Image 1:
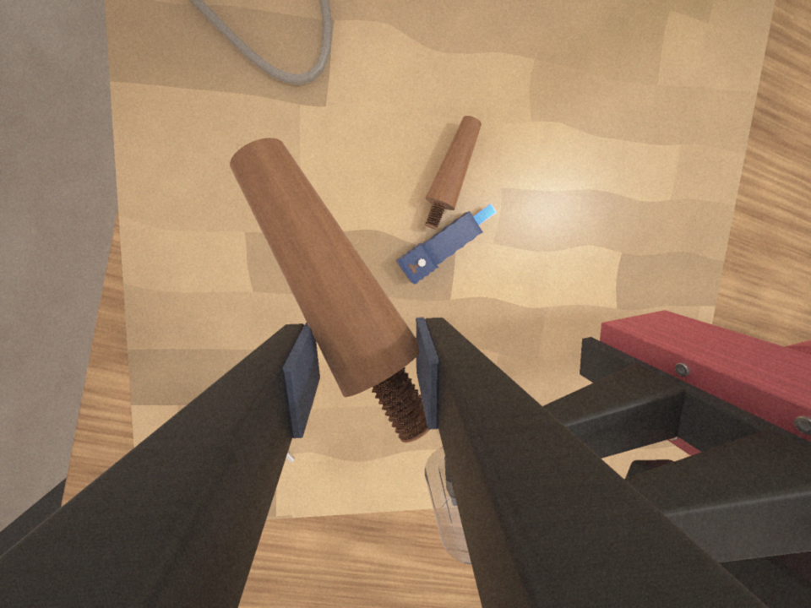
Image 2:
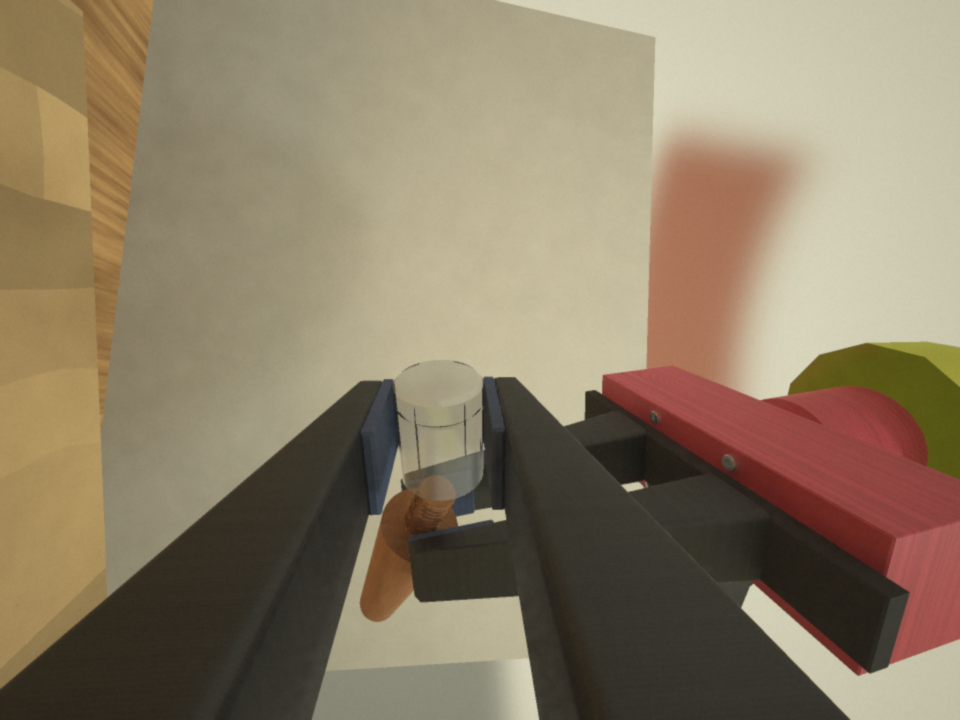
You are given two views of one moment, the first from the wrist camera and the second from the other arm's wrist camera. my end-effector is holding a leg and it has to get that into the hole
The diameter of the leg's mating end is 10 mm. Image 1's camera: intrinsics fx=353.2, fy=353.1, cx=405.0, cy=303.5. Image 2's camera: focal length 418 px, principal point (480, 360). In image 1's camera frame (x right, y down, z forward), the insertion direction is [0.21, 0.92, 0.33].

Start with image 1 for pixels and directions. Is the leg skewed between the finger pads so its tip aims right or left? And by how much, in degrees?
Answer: Right, 28°

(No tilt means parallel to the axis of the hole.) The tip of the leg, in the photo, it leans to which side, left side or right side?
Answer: right

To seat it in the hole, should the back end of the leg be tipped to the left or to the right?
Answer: right

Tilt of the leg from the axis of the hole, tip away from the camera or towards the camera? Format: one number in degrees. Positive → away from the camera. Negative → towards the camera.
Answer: -17

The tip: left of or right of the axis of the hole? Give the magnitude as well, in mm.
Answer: Left, 7.9 mm
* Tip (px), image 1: (418, 430)
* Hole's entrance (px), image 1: (459, 466)
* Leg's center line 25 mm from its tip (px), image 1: (366, 341)
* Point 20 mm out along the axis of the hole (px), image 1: (445, 400)
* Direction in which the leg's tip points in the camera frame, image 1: [0.50, 0.87, 0.04]
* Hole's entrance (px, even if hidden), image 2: (442, 471)
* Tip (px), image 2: (438, 491)
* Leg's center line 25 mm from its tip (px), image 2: (413, 536)
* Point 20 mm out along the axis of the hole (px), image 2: (446, 534)
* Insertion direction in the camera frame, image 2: [0.00, -0.89, -0.45]
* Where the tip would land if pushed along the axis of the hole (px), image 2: (435, 450)
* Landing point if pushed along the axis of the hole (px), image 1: (428, 472)

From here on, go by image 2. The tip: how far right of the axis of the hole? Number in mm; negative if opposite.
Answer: -1.4

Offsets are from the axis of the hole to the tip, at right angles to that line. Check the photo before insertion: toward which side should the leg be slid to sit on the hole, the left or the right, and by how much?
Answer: The right, 1.4 mm
